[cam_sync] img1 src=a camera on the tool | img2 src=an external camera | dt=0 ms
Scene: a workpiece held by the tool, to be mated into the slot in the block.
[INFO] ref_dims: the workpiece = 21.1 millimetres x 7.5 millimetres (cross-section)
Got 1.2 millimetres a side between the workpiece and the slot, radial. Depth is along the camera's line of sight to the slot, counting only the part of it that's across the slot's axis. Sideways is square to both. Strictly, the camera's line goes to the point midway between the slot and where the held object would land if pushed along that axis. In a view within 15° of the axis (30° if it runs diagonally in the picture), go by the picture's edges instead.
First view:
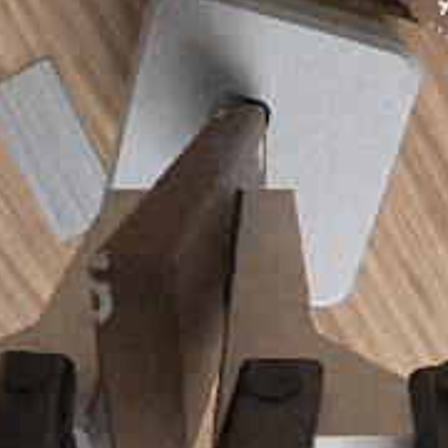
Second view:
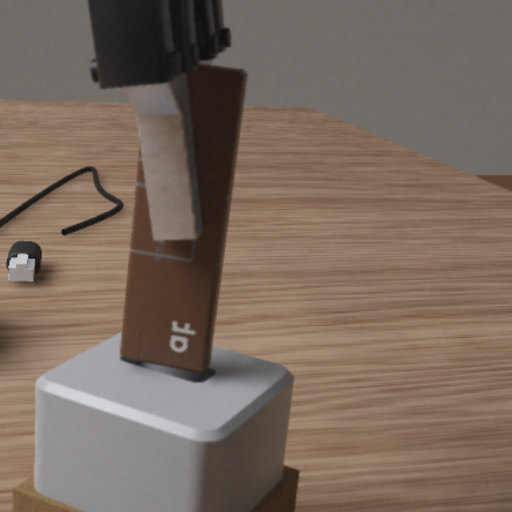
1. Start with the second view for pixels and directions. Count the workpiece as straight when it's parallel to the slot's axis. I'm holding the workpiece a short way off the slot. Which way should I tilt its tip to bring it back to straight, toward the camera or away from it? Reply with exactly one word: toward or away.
away

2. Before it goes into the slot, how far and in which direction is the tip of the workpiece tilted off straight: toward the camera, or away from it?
2° toward the camera

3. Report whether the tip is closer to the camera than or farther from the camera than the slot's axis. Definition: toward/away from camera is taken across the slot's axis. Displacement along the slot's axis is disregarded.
closer

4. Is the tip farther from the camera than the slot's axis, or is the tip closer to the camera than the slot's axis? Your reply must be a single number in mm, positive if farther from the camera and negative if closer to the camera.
-3

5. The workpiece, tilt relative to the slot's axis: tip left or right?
left

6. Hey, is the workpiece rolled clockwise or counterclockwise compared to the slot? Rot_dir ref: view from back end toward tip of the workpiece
counterclockwise

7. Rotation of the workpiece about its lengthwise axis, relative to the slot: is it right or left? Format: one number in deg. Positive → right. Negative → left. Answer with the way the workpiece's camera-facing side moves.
16

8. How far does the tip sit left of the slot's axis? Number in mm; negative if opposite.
1
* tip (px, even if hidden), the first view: (244,166)
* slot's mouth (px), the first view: (226,162)
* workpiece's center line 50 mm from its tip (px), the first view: (181,287)
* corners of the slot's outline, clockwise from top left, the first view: (216,87), (274,104), (237,233), (182,217)
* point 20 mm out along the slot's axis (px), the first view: (210,201)
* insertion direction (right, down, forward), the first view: [0.03, -0.30, 0.95]
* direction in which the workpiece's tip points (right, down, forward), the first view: [0.07, -0.26, 0.96]
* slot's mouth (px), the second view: (167,365)
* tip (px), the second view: (164,361)
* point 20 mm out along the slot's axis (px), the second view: (173,286)
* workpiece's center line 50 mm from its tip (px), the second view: (188,151)
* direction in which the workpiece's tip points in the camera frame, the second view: [-0.10, 0.94, 0.33]
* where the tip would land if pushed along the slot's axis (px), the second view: (164,369)
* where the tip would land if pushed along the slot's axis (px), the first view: (245,163)

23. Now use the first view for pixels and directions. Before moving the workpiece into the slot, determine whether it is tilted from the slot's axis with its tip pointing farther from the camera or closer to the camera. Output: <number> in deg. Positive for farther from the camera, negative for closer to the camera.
1
